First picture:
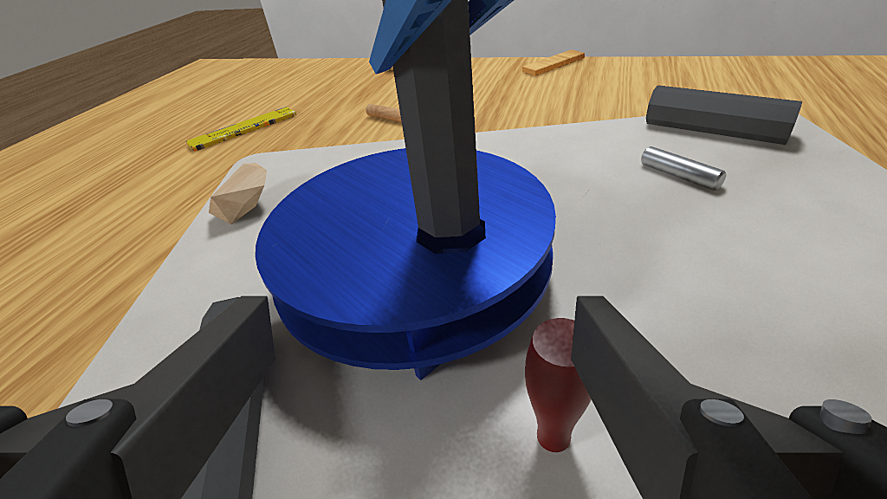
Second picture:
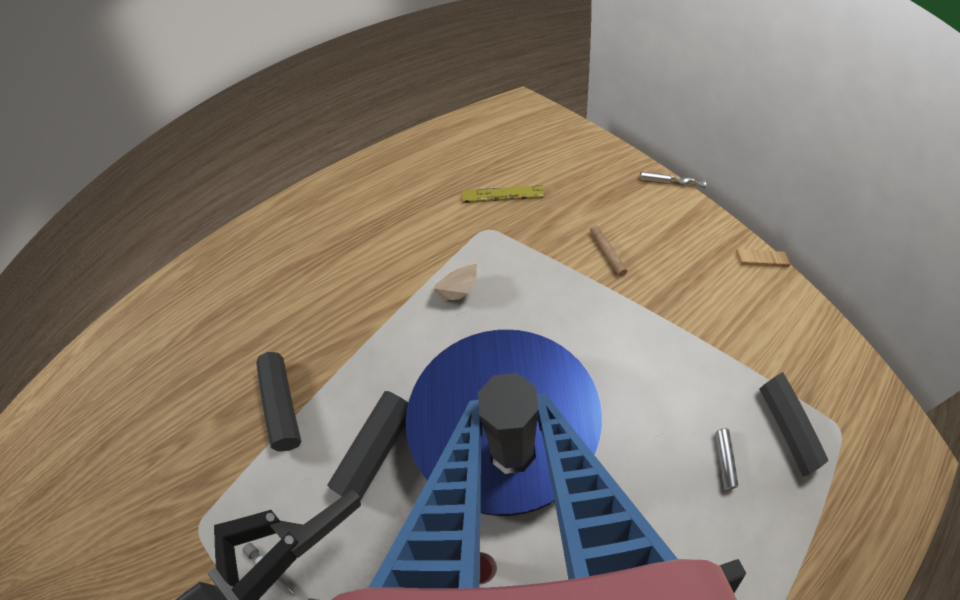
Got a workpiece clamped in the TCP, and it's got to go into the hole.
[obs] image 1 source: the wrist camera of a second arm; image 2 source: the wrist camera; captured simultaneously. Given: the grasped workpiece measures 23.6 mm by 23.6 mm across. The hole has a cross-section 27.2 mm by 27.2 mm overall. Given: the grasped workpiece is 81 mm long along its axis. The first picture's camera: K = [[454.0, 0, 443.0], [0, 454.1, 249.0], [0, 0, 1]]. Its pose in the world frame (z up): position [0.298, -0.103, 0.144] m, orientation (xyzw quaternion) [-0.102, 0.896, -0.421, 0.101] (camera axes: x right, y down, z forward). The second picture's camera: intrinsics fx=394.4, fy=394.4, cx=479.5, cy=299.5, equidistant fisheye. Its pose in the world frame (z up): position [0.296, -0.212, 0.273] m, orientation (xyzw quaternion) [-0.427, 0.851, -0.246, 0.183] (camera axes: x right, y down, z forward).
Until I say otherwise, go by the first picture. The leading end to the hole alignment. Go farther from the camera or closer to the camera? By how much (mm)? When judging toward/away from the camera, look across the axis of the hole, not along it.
0.1 mm closer

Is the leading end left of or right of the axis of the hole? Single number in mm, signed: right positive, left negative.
-0.1
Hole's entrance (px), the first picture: (451, 231)
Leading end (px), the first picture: (449, 218)
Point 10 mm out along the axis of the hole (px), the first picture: (448, 210)
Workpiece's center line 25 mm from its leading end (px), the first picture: (443, 160)
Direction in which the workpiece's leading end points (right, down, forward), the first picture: [0.09, 0.78, 0.62]
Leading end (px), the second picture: (512, 448)
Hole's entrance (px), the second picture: (512, 451)
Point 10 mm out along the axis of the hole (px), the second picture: (512, 447)
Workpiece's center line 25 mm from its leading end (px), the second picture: (511, 437)
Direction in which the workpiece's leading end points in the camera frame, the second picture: [0.10, 0.58, 0.81]
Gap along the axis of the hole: 6.2 mm
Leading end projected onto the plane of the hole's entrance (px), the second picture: (512, 450)
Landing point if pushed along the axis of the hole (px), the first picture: (450, 231)
